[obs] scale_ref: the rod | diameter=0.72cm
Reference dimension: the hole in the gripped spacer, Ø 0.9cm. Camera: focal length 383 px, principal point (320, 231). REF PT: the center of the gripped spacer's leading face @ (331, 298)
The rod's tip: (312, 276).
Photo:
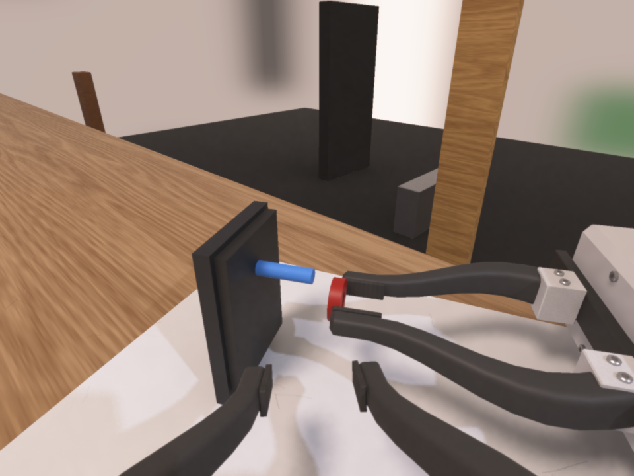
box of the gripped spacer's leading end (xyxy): [326, 276, 335, 321]
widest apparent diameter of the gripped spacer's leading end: 44 px
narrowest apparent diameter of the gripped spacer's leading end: 6 px
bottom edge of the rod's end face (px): (311, 284)
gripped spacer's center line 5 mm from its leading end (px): (341, 300)
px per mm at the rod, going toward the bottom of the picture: 2.2
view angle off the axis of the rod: 76 degrees
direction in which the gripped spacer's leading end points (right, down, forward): [-0.98, -0.11, 0.18]
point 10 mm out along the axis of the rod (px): (334, 280)
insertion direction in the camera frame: [-0.96, -0.13, 0.24]
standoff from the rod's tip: 8.0 mm
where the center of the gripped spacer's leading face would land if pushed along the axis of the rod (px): (315, 295)

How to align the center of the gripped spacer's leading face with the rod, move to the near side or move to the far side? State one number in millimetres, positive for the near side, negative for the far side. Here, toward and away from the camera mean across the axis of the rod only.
10.3

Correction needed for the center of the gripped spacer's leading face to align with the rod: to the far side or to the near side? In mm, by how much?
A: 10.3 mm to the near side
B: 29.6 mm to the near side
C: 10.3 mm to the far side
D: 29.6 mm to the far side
A

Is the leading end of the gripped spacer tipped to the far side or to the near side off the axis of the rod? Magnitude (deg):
4 degrees to the near side
